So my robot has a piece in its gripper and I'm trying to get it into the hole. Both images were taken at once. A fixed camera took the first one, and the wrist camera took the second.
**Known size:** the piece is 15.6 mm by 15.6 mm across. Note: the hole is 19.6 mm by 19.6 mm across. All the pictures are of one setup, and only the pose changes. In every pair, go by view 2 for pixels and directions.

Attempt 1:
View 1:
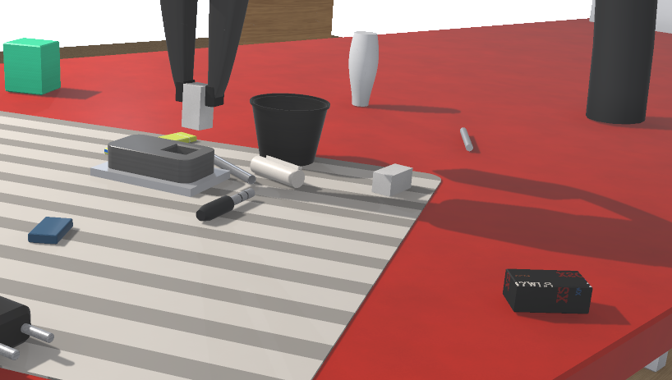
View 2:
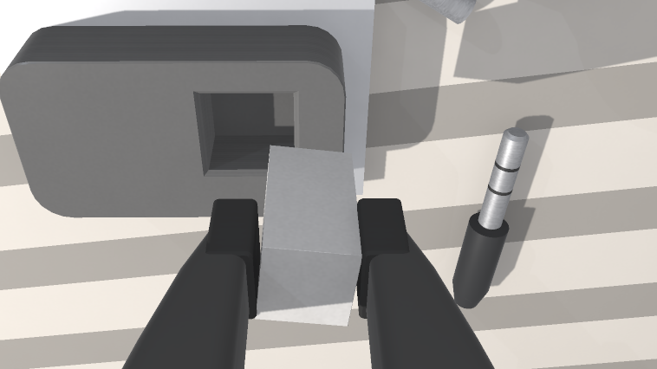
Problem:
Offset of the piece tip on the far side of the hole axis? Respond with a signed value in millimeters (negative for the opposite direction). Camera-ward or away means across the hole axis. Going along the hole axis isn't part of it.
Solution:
-1.6
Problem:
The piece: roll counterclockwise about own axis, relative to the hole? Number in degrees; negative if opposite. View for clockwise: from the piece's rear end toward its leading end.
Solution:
-7
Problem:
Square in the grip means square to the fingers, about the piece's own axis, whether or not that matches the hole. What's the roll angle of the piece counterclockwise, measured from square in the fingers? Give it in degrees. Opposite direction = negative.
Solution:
-7
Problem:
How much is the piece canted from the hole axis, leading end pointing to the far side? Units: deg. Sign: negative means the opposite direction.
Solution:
+3
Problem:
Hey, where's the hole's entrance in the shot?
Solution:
(249, 135)
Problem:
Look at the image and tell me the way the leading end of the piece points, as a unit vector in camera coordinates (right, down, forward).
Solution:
[-0.01, -0.60, 0.80]

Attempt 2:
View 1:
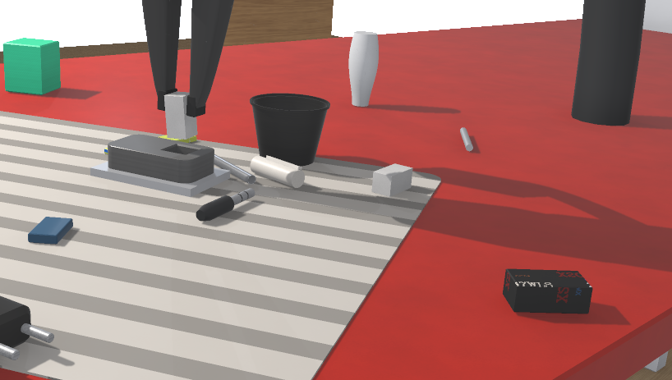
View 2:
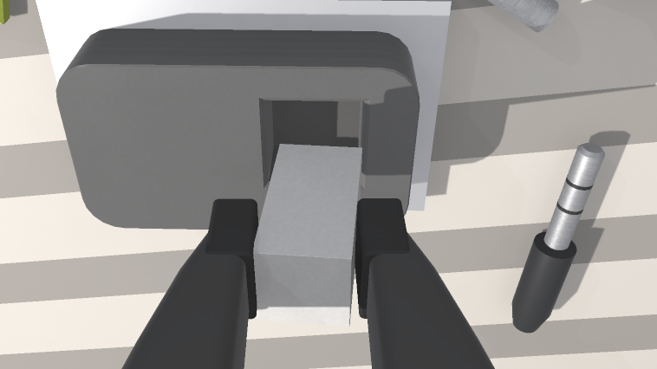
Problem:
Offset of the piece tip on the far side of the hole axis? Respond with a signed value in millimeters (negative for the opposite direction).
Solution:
+1.1
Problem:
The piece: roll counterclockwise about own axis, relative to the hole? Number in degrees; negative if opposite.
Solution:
+1
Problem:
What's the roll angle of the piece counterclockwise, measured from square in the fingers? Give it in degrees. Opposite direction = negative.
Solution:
+1
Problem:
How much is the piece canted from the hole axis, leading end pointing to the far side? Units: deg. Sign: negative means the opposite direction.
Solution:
-1
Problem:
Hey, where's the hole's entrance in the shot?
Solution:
(314, 145)
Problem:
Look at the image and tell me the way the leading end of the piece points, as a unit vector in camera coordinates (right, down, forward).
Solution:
[0.11, -0.64, 0.76]
